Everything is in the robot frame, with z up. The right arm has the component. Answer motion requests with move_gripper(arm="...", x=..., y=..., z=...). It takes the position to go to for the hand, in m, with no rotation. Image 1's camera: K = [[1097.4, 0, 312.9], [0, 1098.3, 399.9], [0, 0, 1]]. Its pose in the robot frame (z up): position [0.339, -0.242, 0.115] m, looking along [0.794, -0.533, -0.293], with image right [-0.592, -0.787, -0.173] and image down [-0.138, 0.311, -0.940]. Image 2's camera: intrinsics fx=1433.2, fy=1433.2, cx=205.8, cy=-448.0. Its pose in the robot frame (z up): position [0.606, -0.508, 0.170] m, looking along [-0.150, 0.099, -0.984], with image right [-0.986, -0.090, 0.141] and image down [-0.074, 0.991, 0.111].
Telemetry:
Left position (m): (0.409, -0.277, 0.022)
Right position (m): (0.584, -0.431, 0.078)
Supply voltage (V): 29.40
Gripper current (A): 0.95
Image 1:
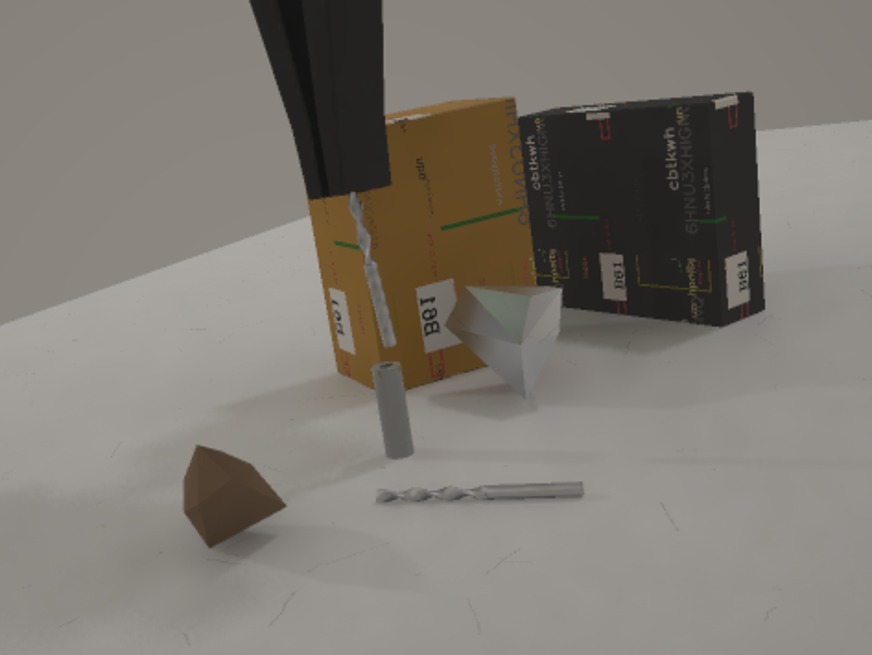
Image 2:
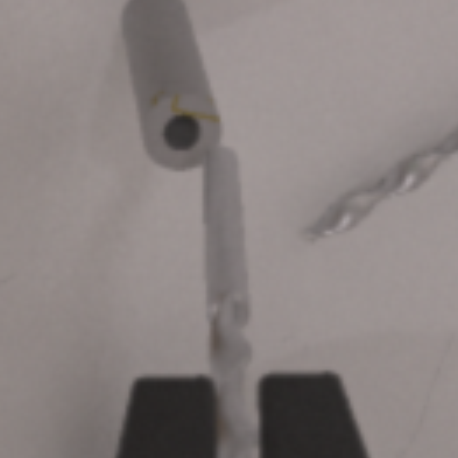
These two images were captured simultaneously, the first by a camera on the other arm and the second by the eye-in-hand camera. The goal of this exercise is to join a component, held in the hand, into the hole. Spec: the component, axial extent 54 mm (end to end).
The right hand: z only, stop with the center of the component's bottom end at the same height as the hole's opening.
move_gripper(arm="right", x=0.584, y=-0.431, z=0.072)

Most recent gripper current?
0.95 A
